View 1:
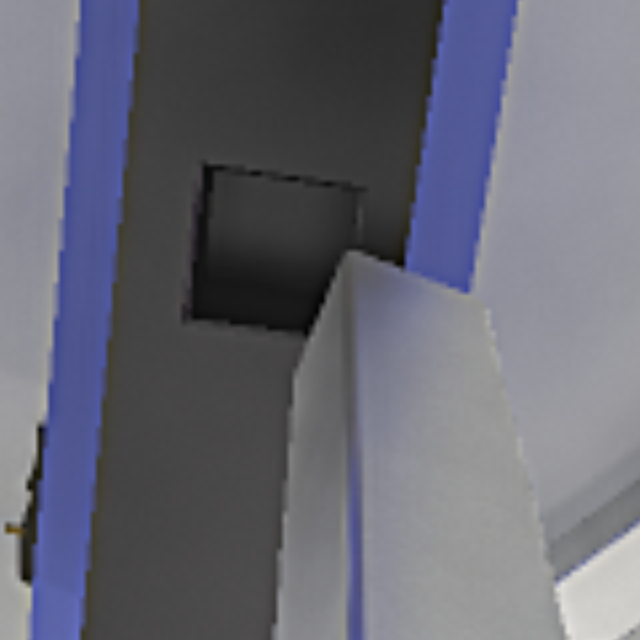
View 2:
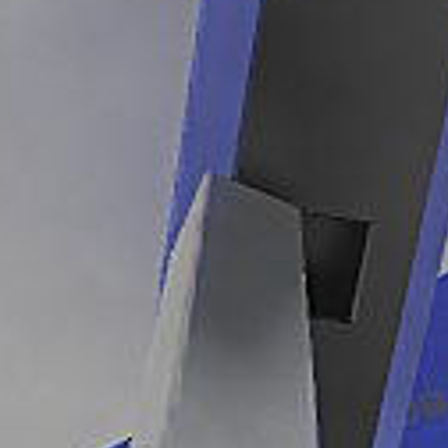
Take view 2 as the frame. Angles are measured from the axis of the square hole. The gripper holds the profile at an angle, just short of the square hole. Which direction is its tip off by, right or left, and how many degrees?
Right, 2 degrees

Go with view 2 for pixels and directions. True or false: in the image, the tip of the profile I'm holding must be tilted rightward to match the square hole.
False

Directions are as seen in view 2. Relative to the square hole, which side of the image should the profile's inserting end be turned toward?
Left

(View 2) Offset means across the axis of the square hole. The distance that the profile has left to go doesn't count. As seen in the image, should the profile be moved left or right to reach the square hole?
Right

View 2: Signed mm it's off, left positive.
14.0 mm

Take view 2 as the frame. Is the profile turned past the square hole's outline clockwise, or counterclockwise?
clockwise

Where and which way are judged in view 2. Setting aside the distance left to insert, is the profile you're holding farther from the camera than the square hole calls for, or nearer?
Nearer
